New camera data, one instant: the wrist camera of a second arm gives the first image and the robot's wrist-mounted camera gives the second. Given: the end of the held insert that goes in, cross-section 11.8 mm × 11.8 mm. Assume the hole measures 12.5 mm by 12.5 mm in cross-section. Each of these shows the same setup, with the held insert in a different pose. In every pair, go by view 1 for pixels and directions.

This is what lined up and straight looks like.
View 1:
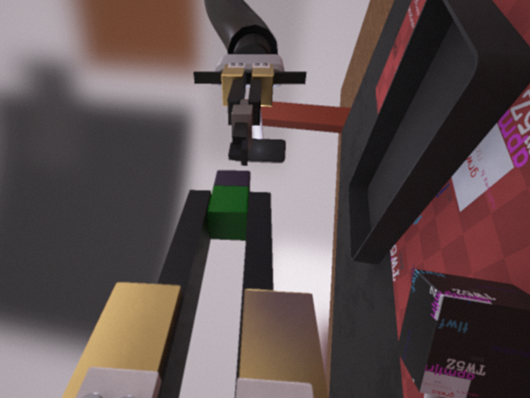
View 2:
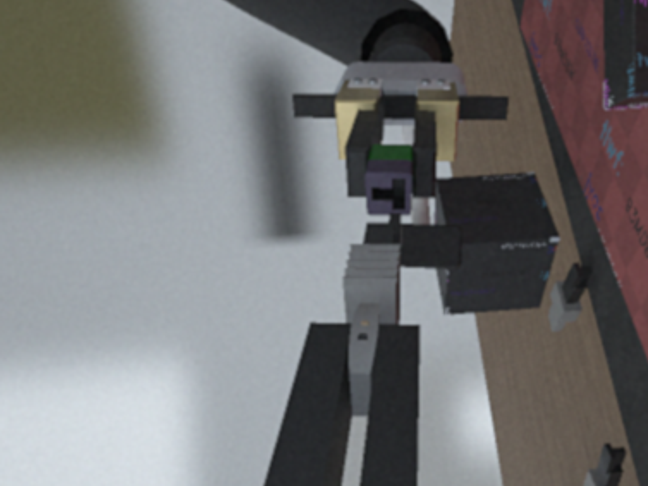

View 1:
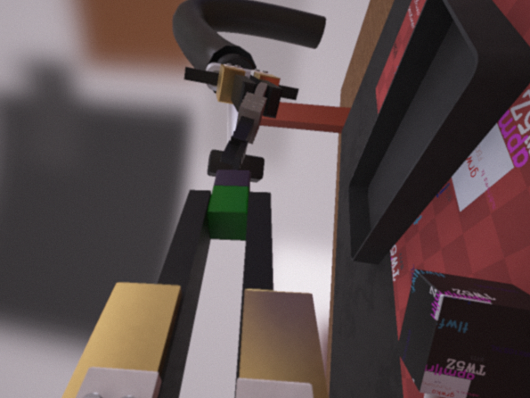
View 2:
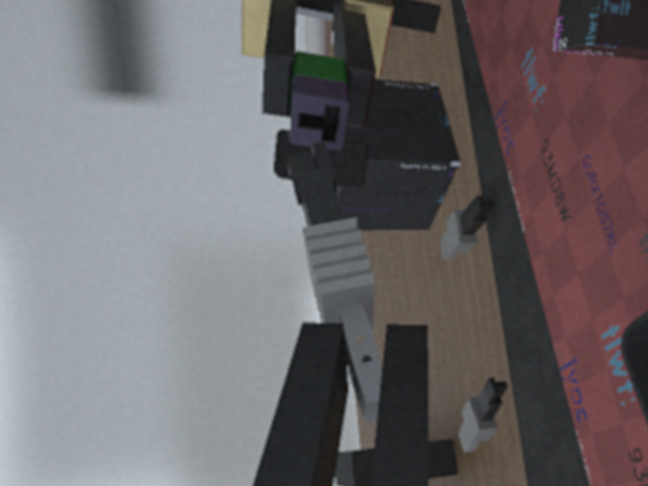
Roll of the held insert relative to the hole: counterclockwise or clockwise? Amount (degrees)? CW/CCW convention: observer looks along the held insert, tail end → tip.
counterclockwise, 12°

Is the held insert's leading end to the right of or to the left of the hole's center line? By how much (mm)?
left, 4 mm

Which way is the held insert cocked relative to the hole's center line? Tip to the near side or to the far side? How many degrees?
far side, 13°

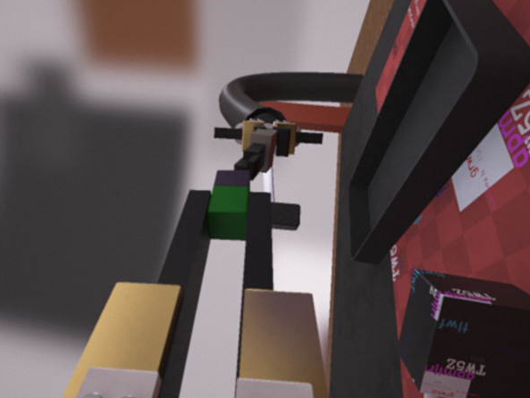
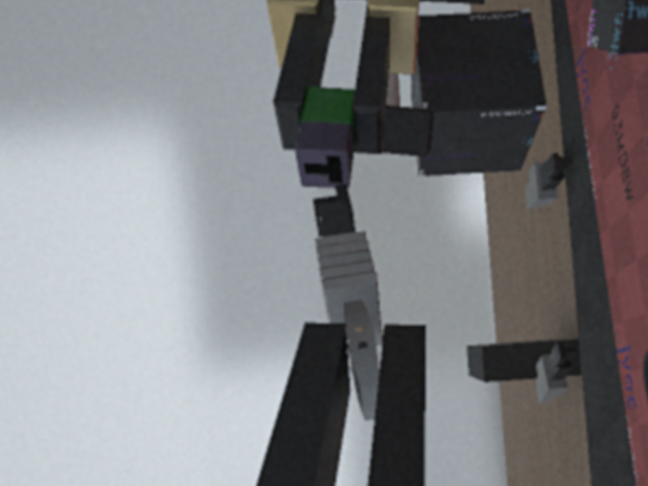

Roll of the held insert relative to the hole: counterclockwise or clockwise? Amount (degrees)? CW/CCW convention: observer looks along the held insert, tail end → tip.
counterclockwise, 2°

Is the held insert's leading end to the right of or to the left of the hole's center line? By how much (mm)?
right, 4 mm

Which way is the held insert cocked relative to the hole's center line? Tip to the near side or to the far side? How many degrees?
near side, 12°

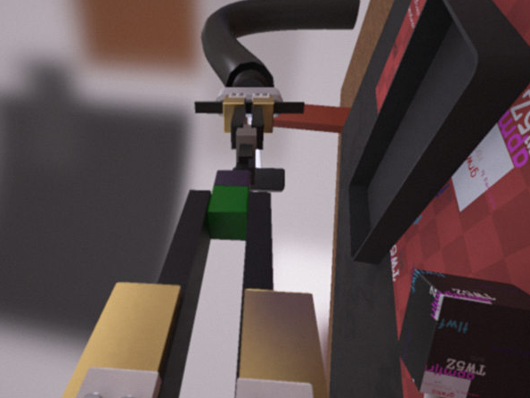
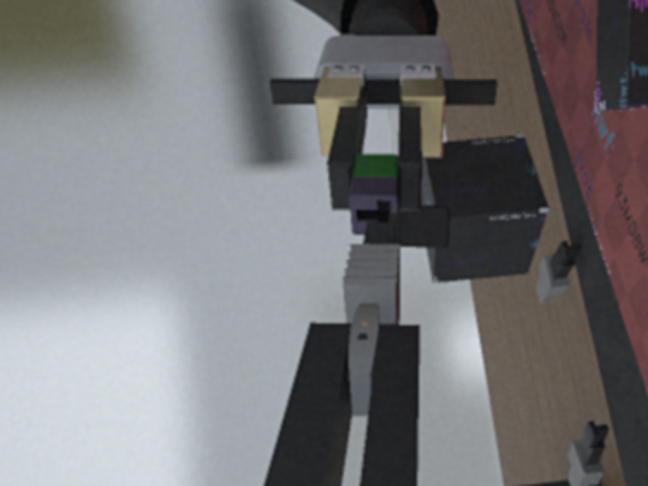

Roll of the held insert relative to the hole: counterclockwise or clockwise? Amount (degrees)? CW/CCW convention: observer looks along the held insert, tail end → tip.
0°

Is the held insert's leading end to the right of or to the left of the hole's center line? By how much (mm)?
right, 5 mm

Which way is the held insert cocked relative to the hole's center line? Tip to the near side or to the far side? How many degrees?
near side, 7°
